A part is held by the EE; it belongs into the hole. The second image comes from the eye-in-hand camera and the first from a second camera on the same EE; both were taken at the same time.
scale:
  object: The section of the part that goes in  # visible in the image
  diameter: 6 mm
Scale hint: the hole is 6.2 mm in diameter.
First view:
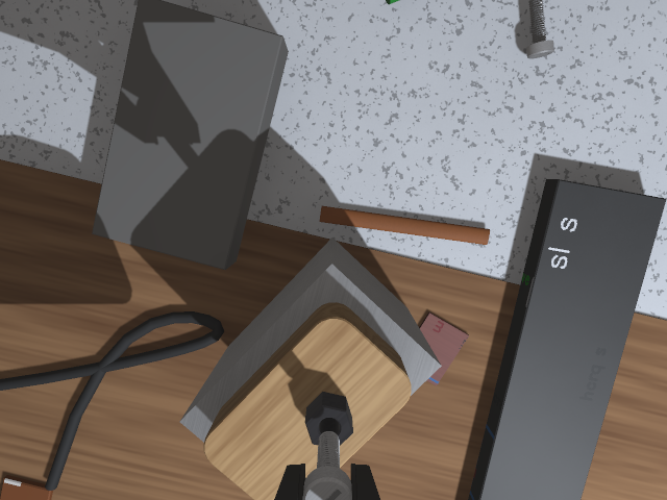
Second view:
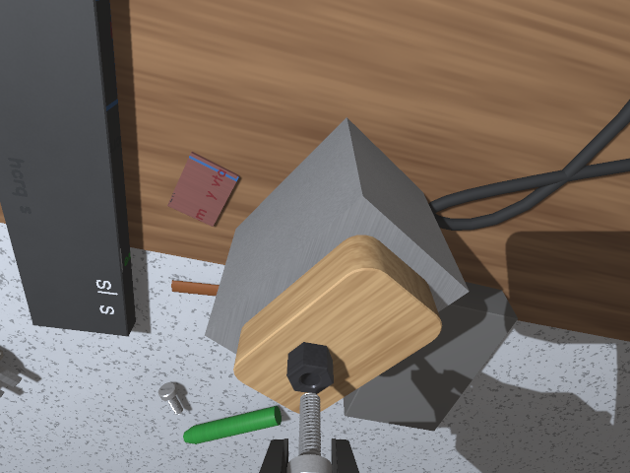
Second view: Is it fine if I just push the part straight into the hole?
Yes. It's lined up and straight, so push it straight in.
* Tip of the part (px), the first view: [329, 440]
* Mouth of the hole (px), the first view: [329, 428]
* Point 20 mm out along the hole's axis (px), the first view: [328, 471]
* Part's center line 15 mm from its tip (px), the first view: [328, 474]
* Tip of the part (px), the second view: [310, 398]
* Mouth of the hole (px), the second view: [310, 380]
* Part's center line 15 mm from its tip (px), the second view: [309, 448]
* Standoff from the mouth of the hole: 6 mm
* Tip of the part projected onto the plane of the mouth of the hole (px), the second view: [310, 380]
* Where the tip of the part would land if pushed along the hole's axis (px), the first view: [329, 428]
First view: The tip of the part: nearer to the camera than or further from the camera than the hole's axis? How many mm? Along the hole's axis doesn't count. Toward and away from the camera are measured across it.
0 mm
